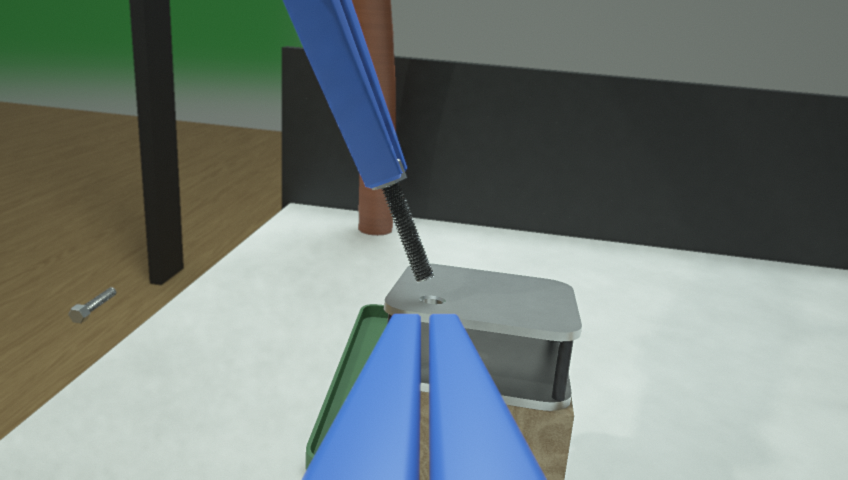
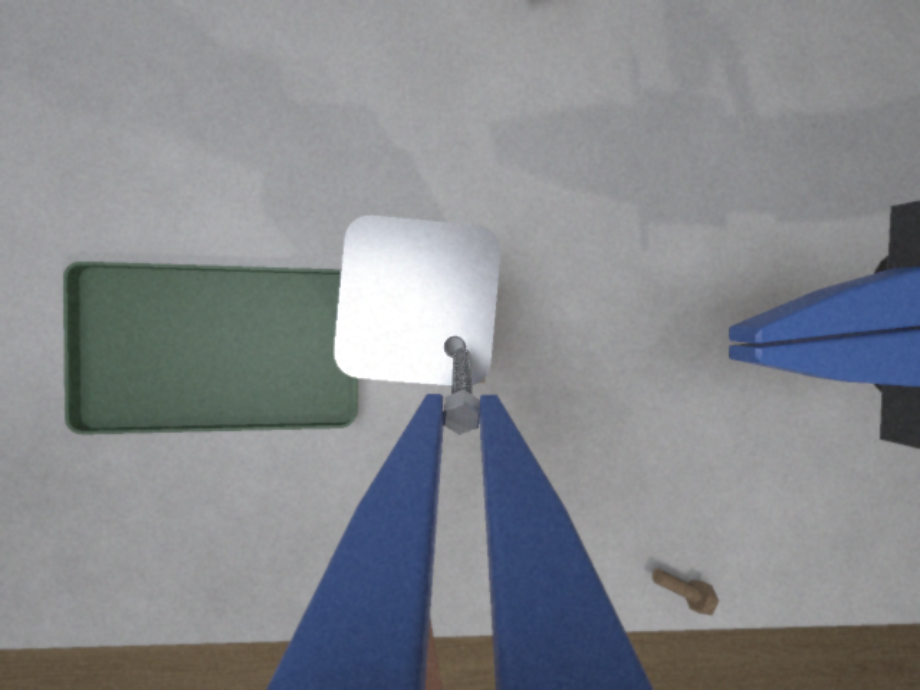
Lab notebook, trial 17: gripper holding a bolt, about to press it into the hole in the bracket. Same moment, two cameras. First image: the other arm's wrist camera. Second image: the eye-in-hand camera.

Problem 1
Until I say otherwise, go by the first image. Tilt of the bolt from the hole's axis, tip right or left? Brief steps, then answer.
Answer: Tip at [425, 278]
30 mm back along its center line: [398, 206]
If it were straight, that would be at [432, 202]
The difference has a component of 34.2 px left
At about 2.63 px/mm, that's 34.2 / 2.63 = 13.0 mm
Its tail end leans asin(13.0 / 30) = 26° that way, so its tip points right
Answer: Right
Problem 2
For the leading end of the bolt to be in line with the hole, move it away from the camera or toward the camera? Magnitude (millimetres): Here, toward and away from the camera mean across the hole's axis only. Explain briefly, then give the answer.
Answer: Tip at [425, 278], hole at [432, 299]
Gap along the axis ≈ 9.3 mm
Pushed straight in, it lands at [423, 301]
Its miss has a component of 2.4 px toward the camera
Scale that way ≈ 0.79 px/mm
Offset = 2.4 / 0.79 = 3.0 mm
Answer: Away, 3.0 mm
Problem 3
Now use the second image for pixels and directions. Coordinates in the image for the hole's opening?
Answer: [454, 347]
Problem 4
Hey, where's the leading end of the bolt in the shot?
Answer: [461, 355]
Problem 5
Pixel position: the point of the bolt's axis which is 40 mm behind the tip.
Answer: [461, 407]
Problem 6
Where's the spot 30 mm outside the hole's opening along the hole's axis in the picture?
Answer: [454, 348]
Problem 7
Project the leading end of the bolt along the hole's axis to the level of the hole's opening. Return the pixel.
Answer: [461, 354]
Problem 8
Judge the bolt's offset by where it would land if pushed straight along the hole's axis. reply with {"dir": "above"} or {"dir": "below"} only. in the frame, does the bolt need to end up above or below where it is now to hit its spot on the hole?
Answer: {"dir": "above"}
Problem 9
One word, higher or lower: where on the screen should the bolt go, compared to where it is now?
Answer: higher
